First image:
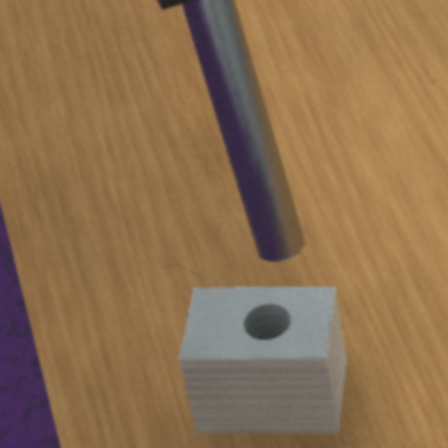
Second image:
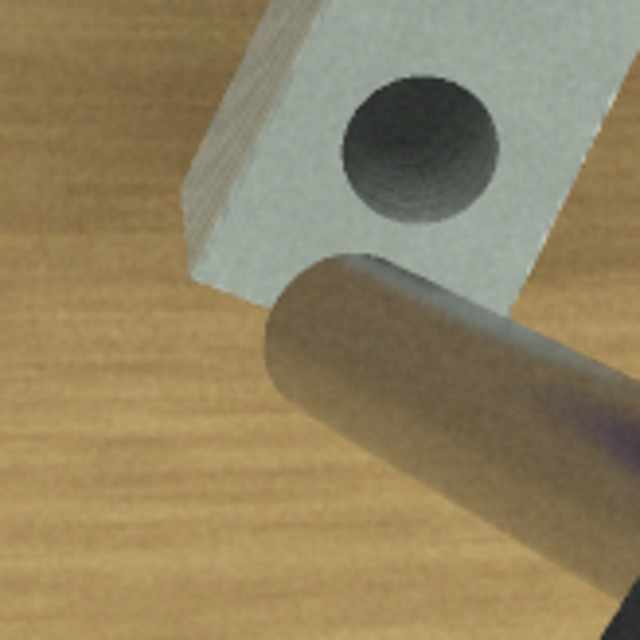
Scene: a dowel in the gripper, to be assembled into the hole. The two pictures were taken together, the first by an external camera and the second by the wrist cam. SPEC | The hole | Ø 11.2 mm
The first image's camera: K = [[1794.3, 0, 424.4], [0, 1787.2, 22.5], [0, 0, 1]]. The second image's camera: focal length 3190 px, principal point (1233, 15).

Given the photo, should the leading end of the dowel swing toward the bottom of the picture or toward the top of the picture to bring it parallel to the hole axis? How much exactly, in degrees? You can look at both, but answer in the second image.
1° up
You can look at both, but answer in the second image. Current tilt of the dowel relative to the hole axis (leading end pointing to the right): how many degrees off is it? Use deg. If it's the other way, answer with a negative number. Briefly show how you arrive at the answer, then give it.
Leading end at (341, 333)
30 mm back along its center line: (549, 445)
If it were straight, that would be at (379, 485)
The difference has a component of 173.9 px to the right
At about 18.28 px/mm, that's 173.9 / 18.28 = 9.5 mm
Its back end leans asin(9.5 / 30) = 18° that way, so its leading end points to the left
=> -18
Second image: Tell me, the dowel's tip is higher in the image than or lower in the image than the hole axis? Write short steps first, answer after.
Leading end at (341, 333), hole at (421, 150)
Gap along the axis ≈ 29.0 mm
Pushed straight in, it lands at (312, 221)
Its miss has a component of 61.6 px toward the bottom of the picture
Scale that way ≈ 13.31 px/mm
Offset = 61.6 / 13.31 = 4.6 mm
=> lower
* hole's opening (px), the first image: (267, 321)
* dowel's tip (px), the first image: (282, 251)
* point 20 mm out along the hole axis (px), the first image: (256, 263)
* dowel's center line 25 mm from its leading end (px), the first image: (253, 153)
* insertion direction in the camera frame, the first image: [0.07, 0.77, 0.63]
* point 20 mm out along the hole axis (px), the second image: (449, 218)
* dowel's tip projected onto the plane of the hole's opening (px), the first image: (297, 337)
